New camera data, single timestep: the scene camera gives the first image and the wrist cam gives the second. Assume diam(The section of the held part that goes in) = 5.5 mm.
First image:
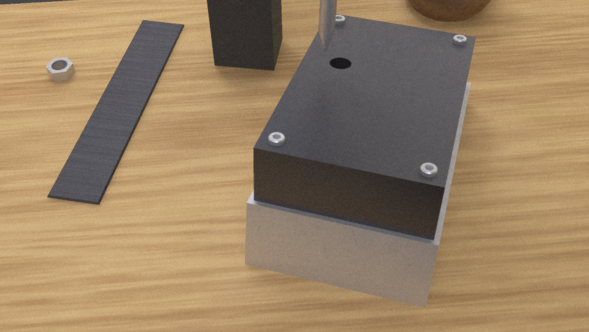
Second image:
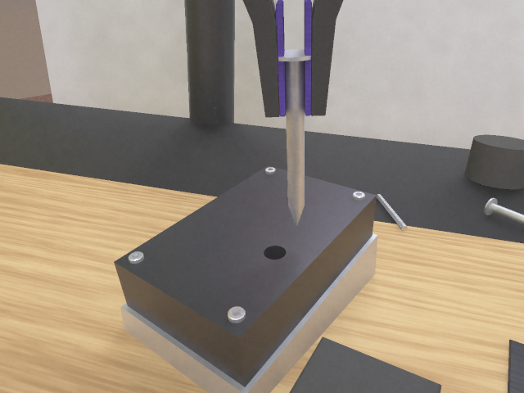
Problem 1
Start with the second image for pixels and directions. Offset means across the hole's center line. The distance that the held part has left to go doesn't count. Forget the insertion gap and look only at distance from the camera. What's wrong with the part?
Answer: Too far from the camera.
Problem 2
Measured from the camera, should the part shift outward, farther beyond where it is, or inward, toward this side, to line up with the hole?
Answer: Inward
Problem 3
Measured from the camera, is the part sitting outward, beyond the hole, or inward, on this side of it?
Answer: Outward
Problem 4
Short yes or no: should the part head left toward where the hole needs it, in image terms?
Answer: Yes
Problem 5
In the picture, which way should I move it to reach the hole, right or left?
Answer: left
